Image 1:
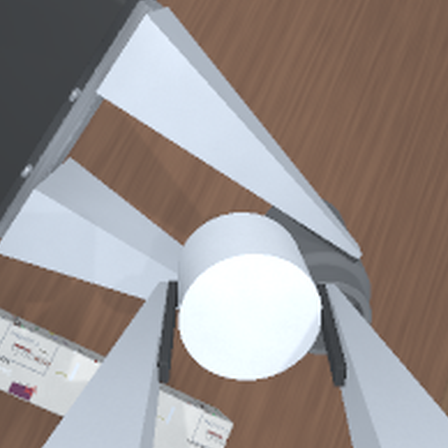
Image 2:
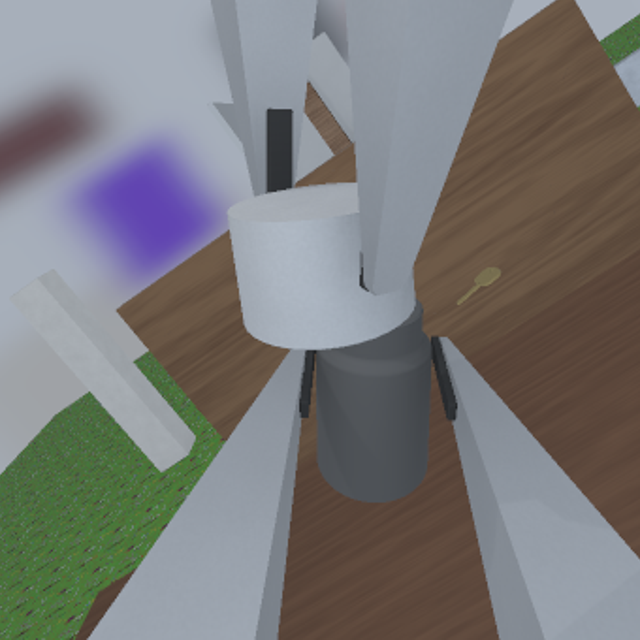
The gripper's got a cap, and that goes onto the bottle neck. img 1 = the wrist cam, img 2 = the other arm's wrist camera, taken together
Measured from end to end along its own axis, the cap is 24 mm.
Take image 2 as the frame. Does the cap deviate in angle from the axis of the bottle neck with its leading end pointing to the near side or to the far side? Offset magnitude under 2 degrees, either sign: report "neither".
neither
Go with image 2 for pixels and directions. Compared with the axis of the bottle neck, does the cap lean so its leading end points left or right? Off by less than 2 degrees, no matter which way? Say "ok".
Right
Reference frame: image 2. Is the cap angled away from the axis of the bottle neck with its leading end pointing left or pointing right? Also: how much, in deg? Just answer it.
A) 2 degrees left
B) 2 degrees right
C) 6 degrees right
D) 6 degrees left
C
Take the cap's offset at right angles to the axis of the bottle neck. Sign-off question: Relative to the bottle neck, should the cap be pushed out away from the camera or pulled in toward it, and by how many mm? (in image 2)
Out away from the camera, 48 mm
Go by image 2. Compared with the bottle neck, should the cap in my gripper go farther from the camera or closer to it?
It should go farther from the camera.
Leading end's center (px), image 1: (239,269)
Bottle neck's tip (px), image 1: (326,320)
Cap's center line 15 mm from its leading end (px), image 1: (246,298)
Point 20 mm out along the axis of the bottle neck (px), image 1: (339,363)
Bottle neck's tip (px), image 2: (373,303)
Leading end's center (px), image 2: (329,305)
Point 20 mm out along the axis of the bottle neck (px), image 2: (374,245)
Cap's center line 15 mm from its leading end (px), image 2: (322,239)
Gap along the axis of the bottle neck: 22 mm
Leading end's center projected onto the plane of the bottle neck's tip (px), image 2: (330,396)
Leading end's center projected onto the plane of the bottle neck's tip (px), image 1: (236,229)
